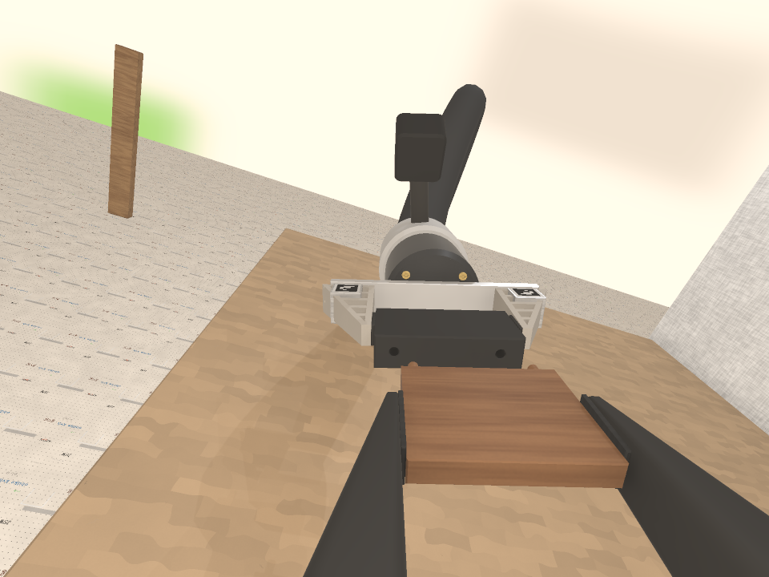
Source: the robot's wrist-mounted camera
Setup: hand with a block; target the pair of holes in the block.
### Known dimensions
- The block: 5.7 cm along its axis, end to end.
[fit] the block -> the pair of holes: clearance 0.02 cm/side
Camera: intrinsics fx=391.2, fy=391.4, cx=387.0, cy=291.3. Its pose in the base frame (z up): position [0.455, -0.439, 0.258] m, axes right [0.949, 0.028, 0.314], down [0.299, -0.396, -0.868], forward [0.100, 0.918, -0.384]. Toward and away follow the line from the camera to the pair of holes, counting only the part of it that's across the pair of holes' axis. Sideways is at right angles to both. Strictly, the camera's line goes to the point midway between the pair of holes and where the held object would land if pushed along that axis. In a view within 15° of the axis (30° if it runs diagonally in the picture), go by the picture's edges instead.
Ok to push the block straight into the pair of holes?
No. Shift the block 7.9 mm to the left. Then guide it straight in.

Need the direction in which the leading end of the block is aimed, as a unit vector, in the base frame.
[0.00, 1.00, -0.09]

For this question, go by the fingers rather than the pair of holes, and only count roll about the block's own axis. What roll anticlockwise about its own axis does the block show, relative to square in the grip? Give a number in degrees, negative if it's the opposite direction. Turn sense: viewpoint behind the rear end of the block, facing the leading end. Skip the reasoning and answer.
0

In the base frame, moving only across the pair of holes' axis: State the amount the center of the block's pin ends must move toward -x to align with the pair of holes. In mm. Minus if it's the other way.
5.8

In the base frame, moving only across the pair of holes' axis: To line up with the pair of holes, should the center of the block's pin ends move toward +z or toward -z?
-z

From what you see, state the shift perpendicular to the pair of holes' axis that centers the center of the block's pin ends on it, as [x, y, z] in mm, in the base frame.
[-5.8, -0.5, -5.4]
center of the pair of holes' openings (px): [447, 353]
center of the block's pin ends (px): [472, 366]
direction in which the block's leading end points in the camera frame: [0.00, -0.32, 0.95]
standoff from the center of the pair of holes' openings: 18.2 mm
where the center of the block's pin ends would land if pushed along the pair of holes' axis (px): [463, 346]
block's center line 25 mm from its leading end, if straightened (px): [487, 403]
